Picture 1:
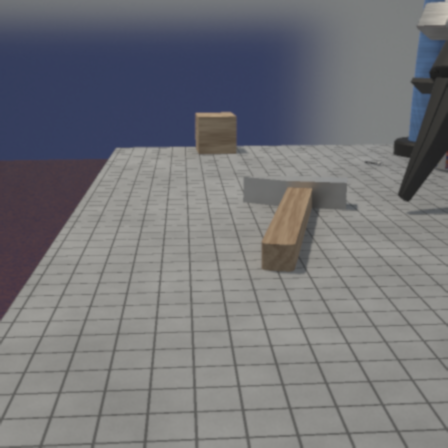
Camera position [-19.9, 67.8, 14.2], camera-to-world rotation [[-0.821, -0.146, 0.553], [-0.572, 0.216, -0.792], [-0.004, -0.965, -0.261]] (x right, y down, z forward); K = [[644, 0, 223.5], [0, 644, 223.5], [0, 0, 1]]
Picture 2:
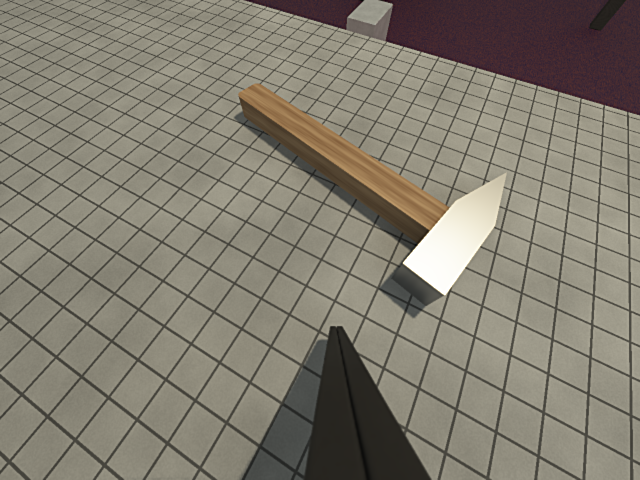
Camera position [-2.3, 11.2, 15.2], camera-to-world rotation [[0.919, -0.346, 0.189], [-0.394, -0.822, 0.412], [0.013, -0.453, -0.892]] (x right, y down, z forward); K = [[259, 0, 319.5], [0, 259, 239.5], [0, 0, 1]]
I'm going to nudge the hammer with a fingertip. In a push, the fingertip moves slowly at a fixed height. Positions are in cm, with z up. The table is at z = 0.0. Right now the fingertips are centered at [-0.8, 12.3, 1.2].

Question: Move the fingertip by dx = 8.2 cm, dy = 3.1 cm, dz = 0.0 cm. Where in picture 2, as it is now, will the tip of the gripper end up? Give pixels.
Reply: [435, 232]

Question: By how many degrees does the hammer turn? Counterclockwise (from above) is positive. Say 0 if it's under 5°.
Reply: 0

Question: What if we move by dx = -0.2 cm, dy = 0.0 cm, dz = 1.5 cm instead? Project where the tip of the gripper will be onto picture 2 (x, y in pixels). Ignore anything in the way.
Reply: [334, 333]

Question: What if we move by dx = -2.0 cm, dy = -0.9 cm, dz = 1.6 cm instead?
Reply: [305, 371]

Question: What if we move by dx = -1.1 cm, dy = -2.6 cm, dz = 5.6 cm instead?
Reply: [353, 423]
